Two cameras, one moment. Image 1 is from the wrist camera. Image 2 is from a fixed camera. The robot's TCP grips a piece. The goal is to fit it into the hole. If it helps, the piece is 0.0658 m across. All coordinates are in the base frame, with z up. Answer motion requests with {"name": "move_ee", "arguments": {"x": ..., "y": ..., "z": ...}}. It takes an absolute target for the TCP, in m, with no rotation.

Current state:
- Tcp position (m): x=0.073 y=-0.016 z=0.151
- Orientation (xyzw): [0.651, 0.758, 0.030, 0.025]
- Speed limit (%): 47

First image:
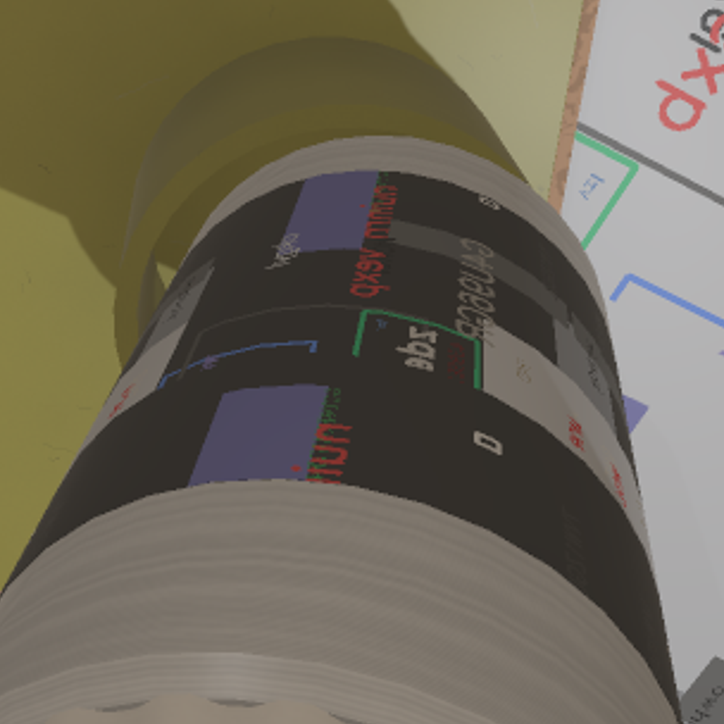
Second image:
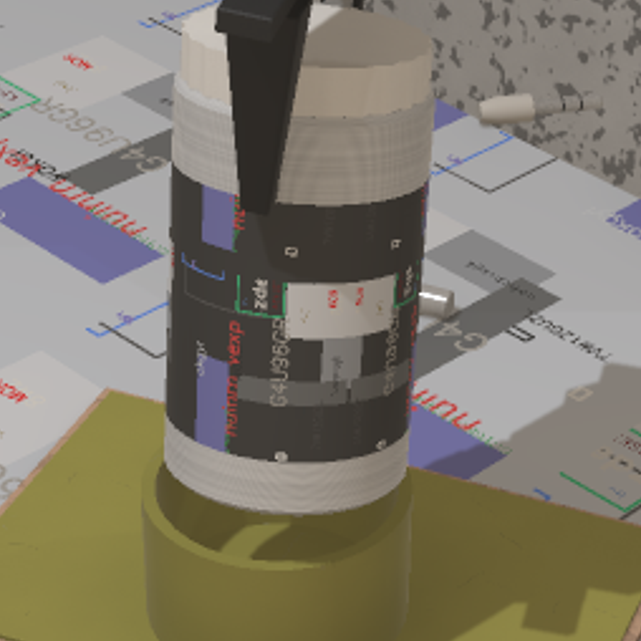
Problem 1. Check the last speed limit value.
47%

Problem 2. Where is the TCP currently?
x=0.073 y=-0.016 z=0.151
